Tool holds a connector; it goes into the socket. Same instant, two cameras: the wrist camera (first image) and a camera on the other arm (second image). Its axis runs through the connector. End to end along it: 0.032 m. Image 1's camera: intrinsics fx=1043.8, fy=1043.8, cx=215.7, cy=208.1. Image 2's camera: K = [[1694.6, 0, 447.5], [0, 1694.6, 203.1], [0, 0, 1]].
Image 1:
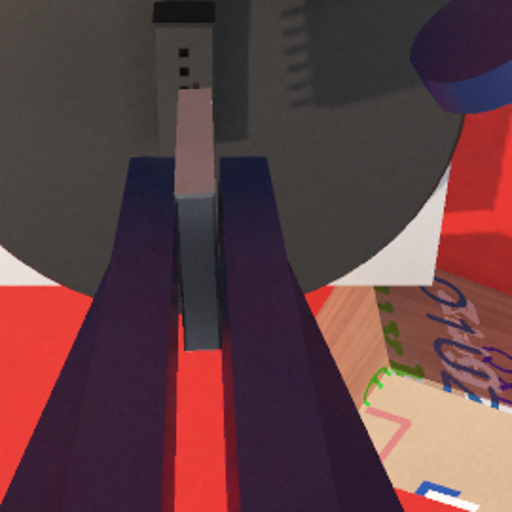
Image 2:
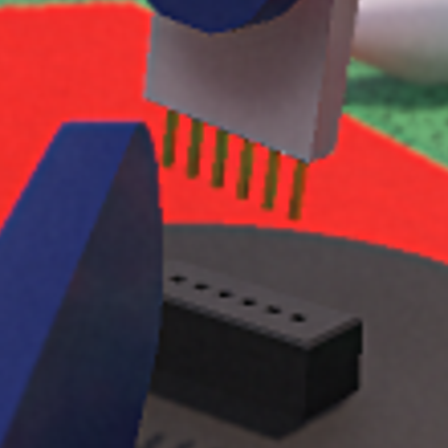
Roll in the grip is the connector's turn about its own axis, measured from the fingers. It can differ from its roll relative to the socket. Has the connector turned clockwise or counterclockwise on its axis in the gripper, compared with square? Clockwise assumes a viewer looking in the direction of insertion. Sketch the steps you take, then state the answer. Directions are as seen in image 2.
Across its tip, its midline runs from x=163, y=165 to x=297, y=221
Square in the fingers, that would run from x=165, y=165 to x=295, y=222
So it's rolled about 2° counterclockwise
Answer: counterclockwise
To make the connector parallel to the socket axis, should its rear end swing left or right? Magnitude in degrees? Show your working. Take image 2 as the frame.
Tip at x=229, y=193
10 mm back along its center line: x=244, y=75
If it were straight, that would be at x=233, y=70
The difference has a component of 11.5 px right
At about 13.01 px/mm, that's 11.5 / 13.01 = 0.9 mm
Its rear end leans asin(0.9 / 10) = 5° that way, so its tip points left
Answer: 5° left
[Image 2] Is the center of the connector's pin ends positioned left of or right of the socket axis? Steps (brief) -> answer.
Tip at x=229, y=193, socket at x=236, y=297
Gap along the axis ≈ 9.5 mm
Pushed straight in, it lands at x=225, y=304
Its miss has a component of 11.1 px left
Scale that way ≈ 12.33 px/mm
Offset = 11.1 / 12.33 = 0.9 mm
Answer: left
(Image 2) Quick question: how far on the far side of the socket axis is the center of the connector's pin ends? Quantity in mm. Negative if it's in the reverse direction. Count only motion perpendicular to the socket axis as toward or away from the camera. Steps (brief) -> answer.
Image 2: tip at x=229, y=193, socket at x=236, y=297
Image 1: tip at x=198, y=137, socket at x=184, y=100
Let g be the gap along the axis, d the offset away from image 2's camera, and s the offset to the right in image 2
s ≈ -0.9 mm
In image 2 it looks 8.3 mm out along the axis: 0.93 g + 0.37 d = 8.3
In image 1 it looks 1.7 mm across the axis (right is positive): -0.75 d - 0.67 s = 1.7
Solving: g = 9.5 mm, d = -1.5 mm
Answer: -1.5
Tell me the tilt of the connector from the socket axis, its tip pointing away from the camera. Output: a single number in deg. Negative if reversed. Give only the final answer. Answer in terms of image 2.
5
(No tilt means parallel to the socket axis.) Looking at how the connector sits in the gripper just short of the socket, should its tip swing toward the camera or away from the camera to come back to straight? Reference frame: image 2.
Its tip should swing 5° toward the camera.
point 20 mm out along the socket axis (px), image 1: x=181, y=188
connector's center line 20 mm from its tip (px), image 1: x=198, y=217
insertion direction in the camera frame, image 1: [0.00, -0.56, 0.83]
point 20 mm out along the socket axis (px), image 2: x=245, y=60
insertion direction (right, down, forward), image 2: [-0.07, 0.95, 0.31]
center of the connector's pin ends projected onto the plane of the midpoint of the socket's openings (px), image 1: x=199, y=98
